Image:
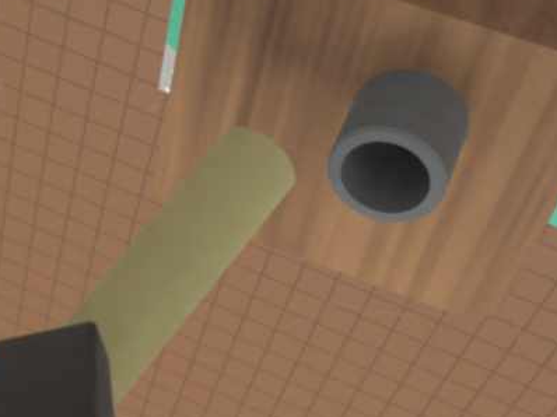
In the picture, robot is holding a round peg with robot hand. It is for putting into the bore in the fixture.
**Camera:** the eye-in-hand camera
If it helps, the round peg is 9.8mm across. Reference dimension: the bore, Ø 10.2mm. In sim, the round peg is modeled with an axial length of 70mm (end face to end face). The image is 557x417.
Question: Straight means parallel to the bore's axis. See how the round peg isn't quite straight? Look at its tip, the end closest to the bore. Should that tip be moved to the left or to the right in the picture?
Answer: Left
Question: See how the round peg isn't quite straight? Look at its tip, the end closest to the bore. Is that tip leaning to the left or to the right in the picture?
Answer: Right
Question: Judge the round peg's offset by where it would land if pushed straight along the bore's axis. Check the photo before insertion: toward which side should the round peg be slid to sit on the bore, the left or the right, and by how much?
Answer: The right, 13.8 mm
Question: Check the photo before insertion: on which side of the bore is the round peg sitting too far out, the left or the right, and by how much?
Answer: The left, 13.8 mm
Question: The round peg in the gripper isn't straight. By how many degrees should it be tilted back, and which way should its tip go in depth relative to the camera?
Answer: 13°, tip away from the camera
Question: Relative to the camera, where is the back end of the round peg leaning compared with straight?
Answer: Away from the camera
